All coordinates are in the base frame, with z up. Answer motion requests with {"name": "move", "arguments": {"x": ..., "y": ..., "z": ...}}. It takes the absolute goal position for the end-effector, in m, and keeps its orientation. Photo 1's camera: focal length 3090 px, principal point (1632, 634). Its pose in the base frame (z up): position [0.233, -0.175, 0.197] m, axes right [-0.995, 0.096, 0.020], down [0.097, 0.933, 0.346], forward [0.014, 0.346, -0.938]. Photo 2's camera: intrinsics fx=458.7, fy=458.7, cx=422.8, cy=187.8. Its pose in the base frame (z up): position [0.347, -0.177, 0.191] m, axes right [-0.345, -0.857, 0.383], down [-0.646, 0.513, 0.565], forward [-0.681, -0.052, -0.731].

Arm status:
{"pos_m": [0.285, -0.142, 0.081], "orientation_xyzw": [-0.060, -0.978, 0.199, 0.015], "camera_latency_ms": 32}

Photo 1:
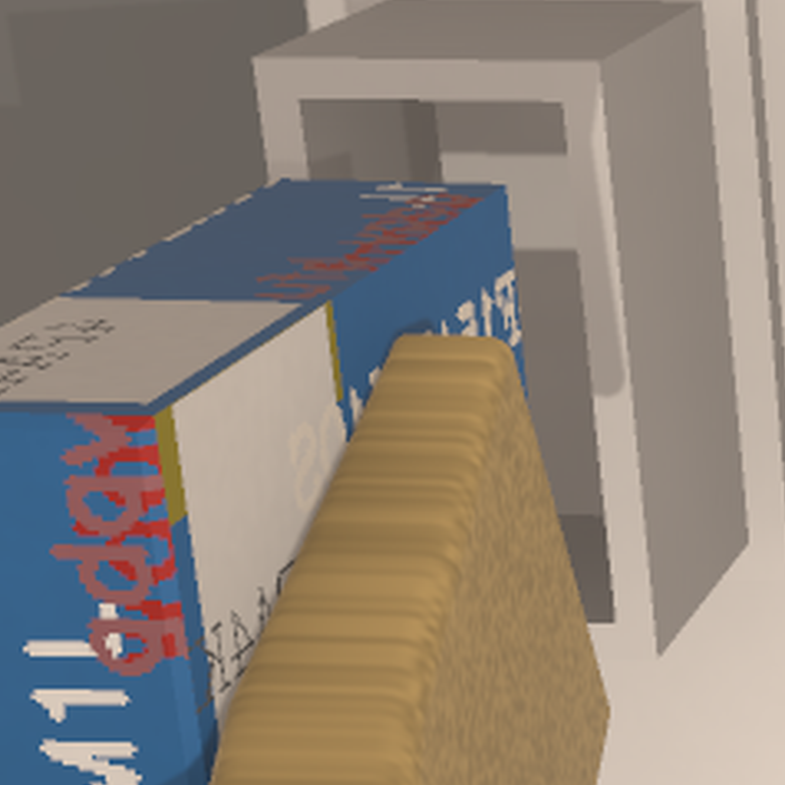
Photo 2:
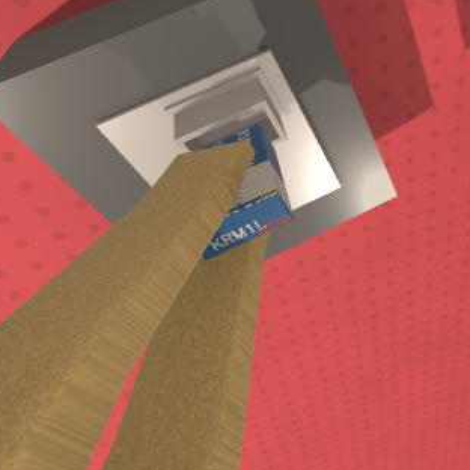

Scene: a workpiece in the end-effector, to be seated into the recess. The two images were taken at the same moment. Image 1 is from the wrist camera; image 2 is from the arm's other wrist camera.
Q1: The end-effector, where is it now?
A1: [0.285, -0.142, 0.081]

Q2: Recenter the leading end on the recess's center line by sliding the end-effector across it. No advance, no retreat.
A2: {"name": "move", "arguments": {"x": 0.285, "y": -0.143, "z": 0.081}}

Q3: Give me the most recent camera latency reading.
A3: 32 ms
